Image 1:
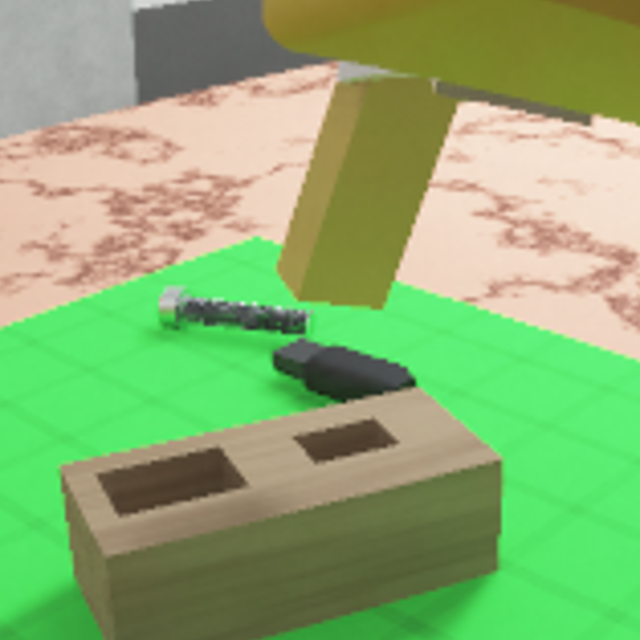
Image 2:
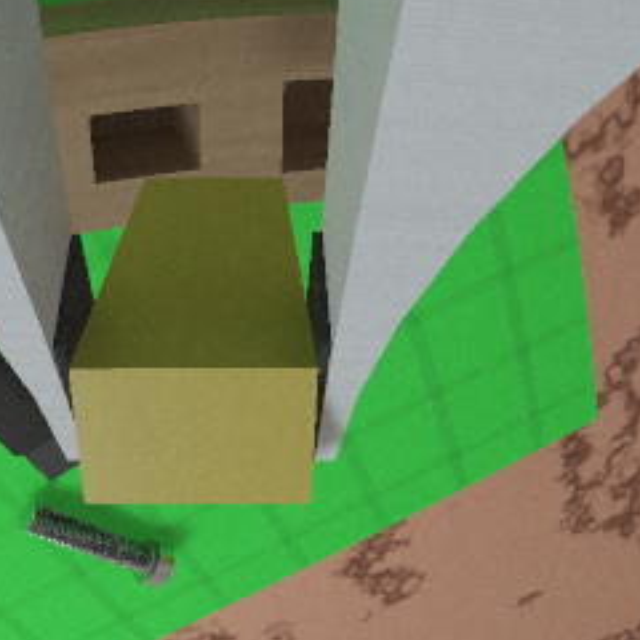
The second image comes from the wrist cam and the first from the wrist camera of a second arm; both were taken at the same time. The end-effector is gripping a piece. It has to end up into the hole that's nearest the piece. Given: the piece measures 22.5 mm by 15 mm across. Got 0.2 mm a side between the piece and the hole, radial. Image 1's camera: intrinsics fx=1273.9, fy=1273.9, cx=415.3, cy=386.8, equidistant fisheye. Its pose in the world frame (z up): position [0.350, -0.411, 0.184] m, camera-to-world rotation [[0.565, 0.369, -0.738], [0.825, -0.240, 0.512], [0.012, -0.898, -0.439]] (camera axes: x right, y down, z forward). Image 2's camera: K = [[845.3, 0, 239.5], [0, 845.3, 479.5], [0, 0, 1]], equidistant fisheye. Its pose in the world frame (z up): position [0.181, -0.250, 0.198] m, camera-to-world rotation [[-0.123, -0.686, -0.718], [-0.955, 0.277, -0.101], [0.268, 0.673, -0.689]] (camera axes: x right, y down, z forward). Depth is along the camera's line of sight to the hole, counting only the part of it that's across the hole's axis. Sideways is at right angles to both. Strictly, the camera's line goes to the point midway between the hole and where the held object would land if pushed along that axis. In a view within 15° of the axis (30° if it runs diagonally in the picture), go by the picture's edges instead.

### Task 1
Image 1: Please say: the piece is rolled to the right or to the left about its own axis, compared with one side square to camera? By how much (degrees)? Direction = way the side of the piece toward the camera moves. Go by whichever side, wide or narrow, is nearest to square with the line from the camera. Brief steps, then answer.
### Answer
Across its tip, its midline runs from [285, 285] to [371, 294]
Square to the camera, that would run from [283, 274] to [374, 305]
So it's rolled about 29° to the right
So: 29° right
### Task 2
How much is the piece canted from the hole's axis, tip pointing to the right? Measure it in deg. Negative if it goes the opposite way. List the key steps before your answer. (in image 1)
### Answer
Tip at [329, 289]
50 mm back along its center line: [397, 91]
If it were straight, that would be at [326, 78]
The difference has a component of 70.9 px to the right
At about 4.58 px/mm, that's 70.9 / 4.58 = 15.5 mm
Its rear end leans asin(15.5 / 50) = 18° that way, so its tip points to the left
So: -18
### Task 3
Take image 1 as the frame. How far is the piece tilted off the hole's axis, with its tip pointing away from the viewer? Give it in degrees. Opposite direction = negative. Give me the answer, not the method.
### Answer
+3
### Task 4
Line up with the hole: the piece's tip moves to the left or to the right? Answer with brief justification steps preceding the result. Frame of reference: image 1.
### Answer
Tip at [329, 289], hole at [346, 440]
Gap along the axis ≈ 41.1 mm
Pushed straight in, it lands at [332, 445]
Its miss has a component of 14.1 px to the left
Scale that way ≈ 4.05 px/mm
Offset = 14.1 / 4.05 = 3.5 mm
So: right
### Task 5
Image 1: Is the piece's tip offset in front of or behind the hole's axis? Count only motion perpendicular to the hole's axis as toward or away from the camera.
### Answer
in front
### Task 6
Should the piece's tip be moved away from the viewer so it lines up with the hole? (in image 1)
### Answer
yes
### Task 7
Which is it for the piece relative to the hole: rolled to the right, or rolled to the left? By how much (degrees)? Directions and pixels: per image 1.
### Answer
2° left
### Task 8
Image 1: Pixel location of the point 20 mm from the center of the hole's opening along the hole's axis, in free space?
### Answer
[344, 367]
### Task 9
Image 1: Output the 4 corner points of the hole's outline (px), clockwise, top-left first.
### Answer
[291, 436], [374, 418], [401, 444], [316, 464]
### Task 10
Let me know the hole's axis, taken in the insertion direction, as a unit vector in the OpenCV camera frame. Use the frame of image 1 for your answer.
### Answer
[-0.01, 0.90, 0.44]
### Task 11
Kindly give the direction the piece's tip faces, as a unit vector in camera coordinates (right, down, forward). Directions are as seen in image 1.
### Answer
[-0.32, 0.84, 0.44]
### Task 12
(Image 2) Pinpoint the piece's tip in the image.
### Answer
[214, 220]
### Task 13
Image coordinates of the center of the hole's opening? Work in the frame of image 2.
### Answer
[146, 142]
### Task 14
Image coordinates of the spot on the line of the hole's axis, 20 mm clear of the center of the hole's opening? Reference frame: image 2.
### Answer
[165, 179]
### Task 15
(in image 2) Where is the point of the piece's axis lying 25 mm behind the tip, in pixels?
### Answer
[209, 272]
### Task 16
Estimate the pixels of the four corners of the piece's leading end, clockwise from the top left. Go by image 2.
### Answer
[145, 178], [282, 177], [281, 262], [149, 262]
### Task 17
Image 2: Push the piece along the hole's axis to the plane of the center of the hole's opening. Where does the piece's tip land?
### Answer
[166, 136]
